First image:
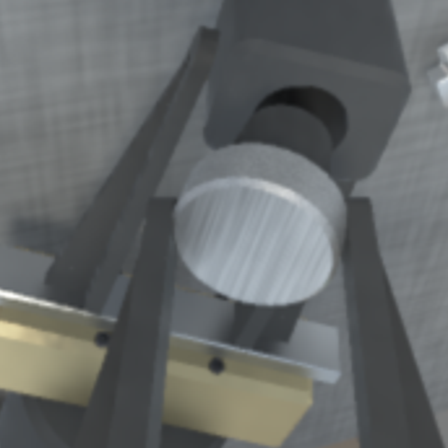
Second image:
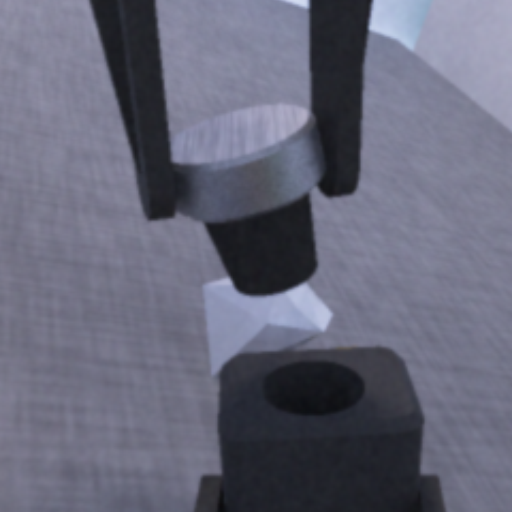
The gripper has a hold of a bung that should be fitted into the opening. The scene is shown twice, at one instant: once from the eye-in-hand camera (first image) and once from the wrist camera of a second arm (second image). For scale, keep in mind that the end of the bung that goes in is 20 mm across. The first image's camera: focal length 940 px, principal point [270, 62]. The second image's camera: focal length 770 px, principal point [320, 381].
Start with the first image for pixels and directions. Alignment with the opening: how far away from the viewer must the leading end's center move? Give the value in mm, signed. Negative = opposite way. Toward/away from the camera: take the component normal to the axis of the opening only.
11.5

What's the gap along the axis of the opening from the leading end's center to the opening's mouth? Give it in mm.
19.7 mm

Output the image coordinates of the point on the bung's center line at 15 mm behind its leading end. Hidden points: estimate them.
[269, 195]

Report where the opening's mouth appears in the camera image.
[300, 124]

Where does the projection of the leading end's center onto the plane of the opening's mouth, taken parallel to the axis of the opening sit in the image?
[284, 80]

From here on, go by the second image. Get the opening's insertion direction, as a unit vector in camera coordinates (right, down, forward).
[0.01, 0.85, 0.52]

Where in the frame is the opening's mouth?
[313, 386]

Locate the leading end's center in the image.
[275, 273]

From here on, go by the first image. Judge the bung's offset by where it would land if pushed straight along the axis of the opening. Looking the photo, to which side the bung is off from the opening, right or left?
Left

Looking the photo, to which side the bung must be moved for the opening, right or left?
Right

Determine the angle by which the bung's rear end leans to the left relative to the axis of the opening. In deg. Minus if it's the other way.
13

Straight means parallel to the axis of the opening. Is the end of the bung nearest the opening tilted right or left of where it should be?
right

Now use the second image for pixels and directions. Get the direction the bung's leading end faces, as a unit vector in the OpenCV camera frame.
[0.22, 0.79, 0.57]

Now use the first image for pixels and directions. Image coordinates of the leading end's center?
[287, 142]

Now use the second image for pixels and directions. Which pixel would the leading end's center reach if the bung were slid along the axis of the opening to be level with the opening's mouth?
[278, 362]

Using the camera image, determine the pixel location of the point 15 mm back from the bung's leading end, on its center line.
[254, 201]

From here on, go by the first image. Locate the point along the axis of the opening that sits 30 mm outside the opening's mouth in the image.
[305, 225]

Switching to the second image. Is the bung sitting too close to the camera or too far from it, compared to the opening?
Too far

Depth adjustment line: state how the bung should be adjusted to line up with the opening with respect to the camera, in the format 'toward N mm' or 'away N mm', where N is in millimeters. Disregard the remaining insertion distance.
toward 9.7 mm

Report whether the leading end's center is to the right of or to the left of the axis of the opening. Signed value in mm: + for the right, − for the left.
-6.8

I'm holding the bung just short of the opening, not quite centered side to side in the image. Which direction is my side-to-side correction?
Rightward.
